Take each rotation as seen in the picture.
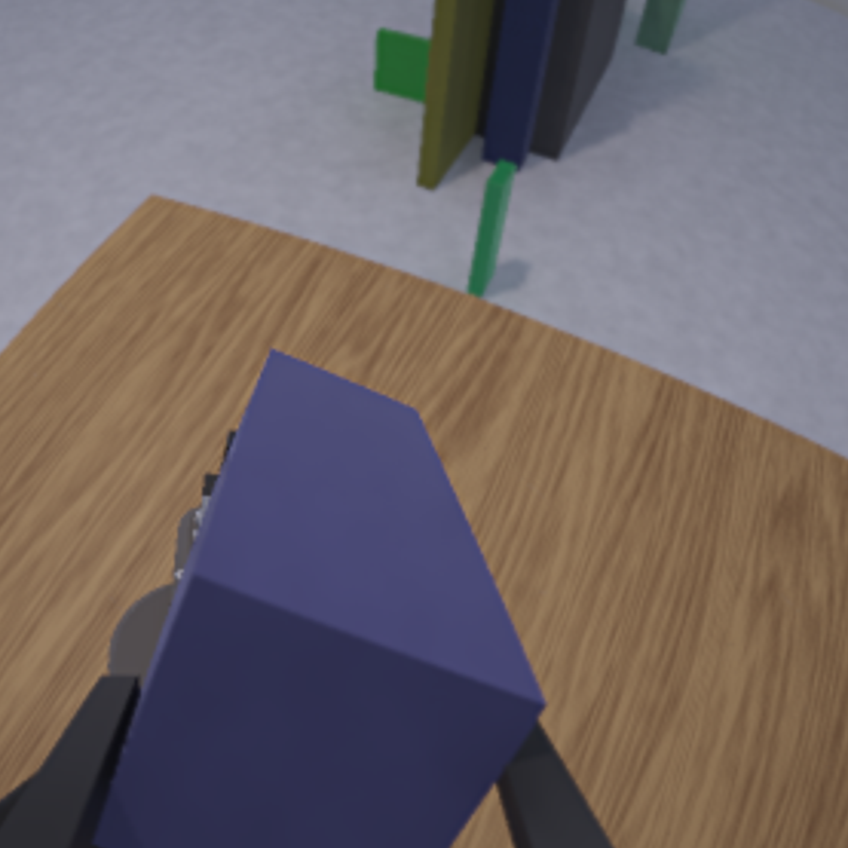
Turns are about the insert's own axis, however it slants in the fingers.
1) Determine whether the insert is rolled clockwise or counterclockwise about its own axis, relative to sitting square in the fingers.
Clockwise
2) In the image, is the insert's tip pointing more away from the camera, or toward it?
Away
